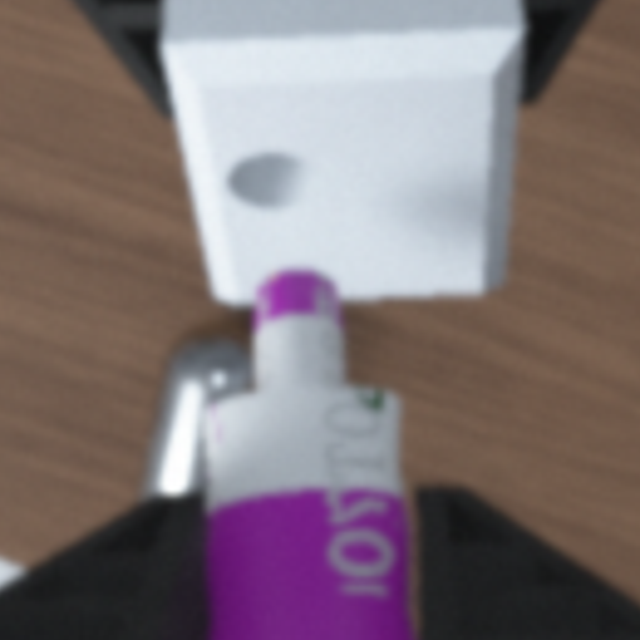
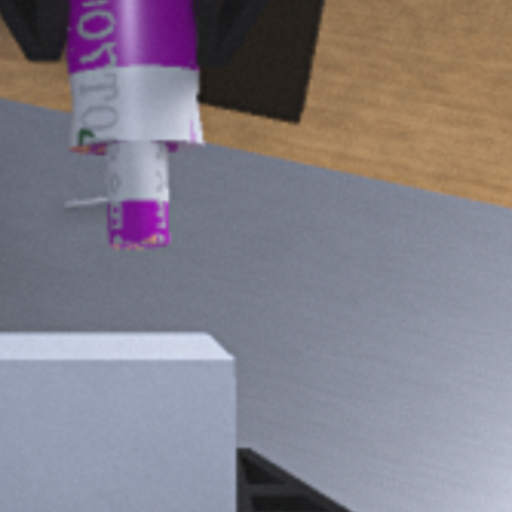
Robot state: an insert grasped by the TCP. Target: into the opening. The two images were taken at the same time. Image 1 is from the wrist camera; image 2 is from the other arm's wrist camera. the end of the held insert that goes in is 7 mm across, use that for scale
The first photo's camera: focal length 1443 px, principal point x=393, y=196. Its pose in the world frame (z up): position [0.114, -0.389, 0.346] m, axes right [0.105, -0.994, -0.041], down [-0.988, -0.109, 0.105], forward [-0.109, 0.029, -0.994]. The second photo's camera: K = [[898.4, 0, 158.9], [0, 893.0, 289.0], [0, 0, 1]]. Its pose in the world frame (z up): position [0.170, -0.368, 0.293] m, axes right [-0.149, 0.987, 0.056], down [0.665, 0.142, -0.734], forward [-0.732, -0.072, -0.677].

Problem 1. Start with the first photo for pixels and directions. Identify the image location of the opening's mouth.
x=273, y=181
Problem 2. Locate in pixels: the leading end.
x=296, y=290
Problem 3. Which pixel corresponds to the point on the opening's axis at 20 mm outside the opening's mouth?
x=270, y=383
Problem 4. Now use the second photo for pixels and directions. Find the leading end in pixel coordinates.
x=139, y=245
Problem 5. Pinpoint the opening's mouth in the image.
x=156, y=336
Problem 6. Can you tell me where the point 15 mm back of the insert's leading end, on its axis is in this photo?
x=134, y=116
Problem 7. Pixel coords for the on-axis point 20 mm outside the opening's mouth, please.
x=156, y=158
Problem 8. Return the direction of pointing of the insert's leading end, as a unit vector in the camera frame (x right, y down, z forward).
[0.03, 1.00, -0.07]
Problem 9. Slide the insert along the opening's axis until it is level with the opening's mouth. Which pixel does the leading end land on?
x=138, y=336
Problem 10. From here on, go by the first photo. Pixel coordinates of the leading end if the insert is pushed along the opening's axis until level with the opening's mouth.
x=296, y=191
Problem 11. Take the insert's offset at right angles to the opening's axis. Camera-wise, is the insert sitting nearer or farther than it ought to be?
farther
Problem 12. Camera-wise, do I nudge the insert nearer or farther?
nearer
